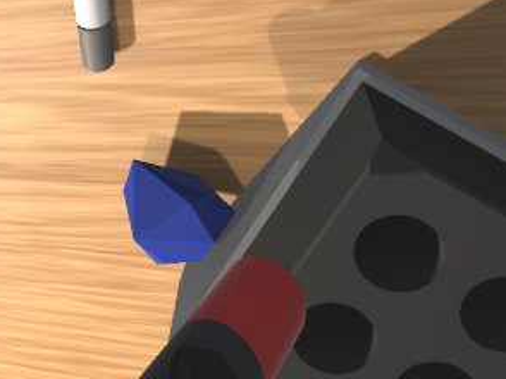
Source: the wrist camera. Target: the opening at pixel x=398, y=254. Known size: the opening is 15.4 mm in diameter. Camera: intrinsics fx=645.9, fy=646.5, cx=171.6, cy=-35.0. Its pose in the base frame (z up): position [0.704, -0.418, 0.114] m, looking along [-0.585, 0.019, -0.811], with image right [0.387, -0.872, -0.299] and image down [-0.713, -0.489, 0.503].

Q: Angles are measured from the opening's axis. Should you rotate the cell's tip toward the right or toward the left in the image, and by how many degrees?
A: Toward the left, 19°
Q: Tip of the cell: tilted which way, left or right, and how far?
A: 19° to the right
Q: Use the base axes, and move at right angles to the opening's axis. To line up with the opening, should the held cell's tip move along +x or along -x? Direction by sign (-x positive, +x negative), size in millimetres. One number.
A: -12
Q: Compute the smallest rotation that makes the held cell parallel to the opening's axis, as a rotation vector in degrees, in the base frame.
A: [20, 4, -8]
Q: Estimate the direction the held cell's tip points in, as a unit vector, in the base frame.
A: [-0.26, -0.37, -0.89]
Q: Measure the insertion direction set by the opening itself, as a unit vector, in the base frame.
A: [-0.35, 0.00, -0.94]
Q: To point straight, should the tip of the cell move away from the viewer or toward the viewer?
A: toward
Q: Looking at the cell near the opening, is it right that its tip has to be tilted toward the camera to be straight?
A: Yes
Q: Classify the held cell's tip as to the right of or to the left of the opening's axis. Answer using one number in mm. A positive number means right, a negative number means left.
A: -23
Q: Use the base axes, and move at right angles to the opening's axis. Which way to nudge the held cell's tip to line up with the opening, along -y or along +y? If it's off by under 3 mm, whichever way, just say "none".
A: -y
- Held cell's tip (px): (264, 297)
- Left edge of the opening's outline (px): (353, 256)
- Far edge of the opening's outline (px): (403, 292)
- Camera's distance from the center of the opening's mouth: 13.0 cm
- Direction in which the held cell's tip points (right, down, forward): [0.48, -0.08, 0.87]
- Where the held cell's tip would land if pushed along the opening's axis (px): (265, 254)
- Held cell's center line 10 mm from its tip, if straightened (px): (264, 345)
